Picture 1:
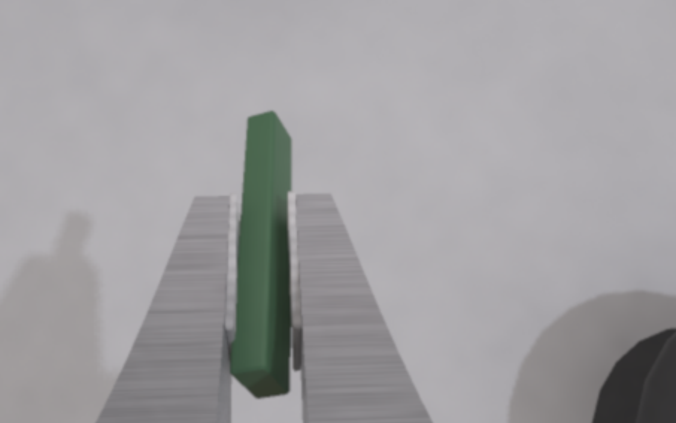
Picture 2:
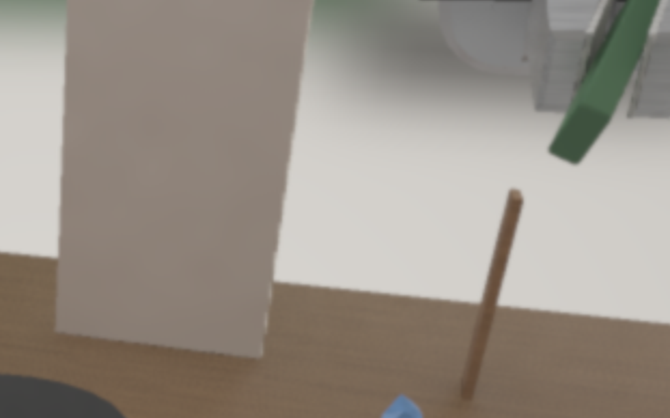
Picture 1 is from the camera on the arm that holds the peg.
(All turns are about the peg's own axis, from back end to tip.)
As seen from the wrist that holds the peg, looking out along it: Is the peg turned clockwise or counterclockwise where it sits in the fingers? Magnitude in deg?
counterclockwise, 22°
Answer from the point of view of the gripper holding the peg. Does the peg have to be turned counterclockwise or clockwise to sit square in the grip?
clockwise
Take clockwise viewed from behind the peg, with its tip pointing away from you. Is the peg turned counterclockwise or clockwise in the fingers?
counterclockwise
